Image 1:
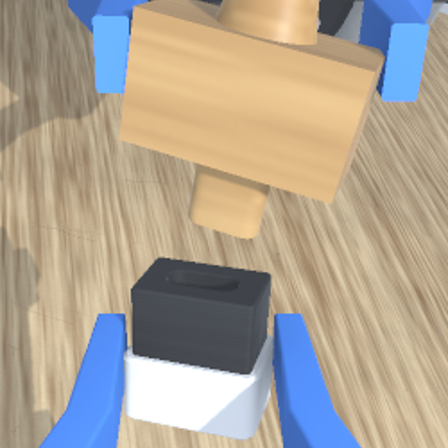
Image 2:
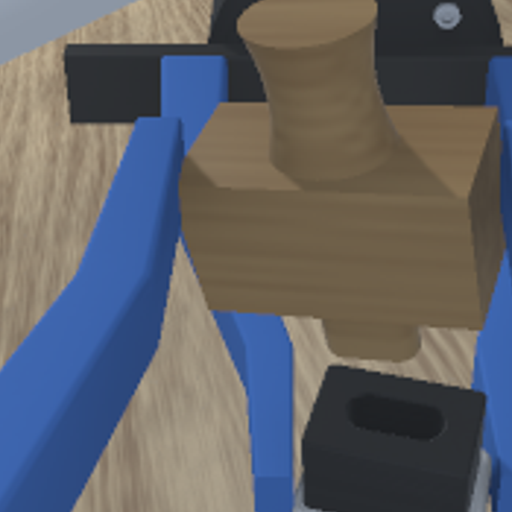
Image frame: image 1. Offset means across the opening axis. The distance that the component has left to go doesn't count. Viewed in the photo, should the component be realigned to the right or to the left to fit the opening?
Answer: Left
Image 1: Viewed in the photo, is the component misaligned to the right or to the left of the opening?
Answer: Right
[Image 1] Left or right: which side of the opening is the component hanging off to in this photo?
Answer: right
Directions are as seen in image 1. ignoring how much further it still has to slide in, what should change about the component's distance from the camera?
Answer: make it farther
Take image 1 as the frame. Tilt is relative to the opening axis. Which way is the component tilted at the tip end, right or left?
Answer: Left
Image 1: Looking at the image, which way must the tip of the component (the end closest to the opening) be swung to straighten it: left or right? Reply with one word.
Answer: right
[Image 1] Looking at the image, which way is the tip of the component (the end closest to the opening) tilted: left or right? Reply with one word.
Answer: left
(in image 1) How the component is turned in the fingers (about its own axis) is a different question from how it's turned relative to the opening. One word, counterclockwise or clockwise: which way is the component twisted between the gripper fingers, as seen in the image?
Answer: clockwise
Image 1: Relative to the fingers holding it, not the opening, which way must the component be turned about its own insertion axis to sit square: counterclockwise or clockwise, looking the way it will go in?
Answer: Counterclockwise
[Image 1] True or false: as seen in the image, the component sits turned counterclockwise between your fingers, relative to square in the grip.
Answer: False
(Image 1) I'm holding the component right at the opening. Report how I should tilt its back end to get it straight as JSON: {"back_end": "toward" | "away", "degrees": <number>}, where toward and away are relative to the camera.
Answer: {"back_end": "away", "degrees": 3}
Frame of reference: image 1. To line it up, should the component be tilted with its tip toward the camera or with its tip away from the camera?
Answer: Tilt it 3° with its tip toward the camera.
